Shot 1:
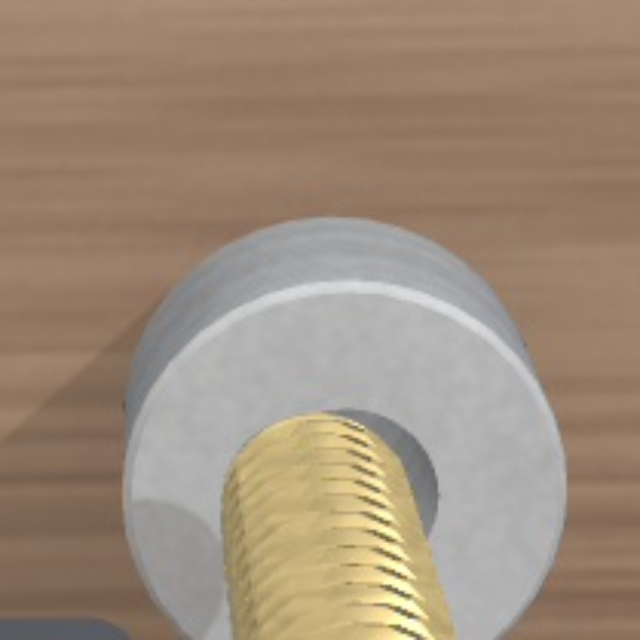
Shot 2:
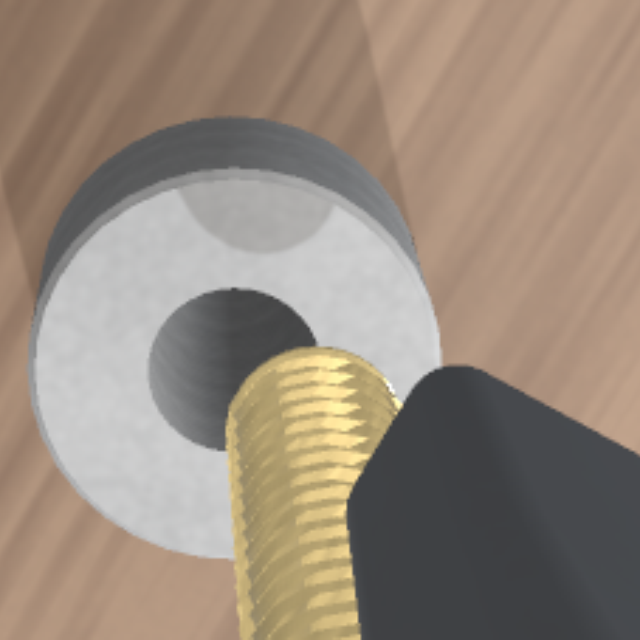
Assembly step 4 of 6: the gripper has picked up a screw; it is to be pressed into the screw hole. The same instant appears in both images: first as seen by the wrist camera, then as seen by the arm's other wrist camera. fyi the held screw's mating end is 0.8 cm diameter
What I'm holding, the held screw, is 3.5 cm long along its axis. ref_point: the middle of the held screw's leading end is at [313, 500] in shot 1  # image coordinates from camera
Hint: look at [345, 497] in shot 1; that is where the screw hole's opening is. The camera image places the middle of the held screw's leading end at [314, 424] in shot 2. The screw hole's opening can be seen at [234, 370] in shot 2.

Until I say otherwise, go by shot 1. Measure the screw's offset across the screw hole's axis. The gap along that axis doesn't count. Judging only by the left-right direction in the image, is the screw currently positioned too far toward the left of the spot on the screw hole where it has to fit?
Yes
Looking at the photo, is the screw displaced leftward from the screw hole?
Yes
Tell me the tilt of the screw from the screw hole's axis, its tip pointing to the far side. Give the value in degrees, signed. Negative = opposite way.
1.5
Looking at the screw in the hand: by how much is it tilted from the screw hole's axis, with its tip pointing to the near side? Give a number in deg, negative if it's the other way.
-1.5
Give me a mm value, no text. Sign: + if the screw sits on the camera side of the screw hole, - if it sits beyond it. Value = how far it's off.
3.1
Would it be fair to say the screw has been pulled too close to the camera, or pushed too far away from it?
pulled
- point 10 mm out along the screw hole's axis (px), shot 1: [368, 627]
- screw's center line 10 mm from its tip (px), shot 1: [340, 632]
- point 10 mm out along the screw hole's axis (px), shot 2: [240, 479]
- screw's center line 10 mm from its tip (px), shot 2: [336, 556]
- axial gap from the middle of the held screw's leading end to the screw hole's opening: 5.6 mm
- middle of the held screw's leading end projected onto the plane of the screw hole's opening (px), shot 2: [307, 367]
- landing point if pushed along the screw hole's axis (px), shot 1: [303, 436]
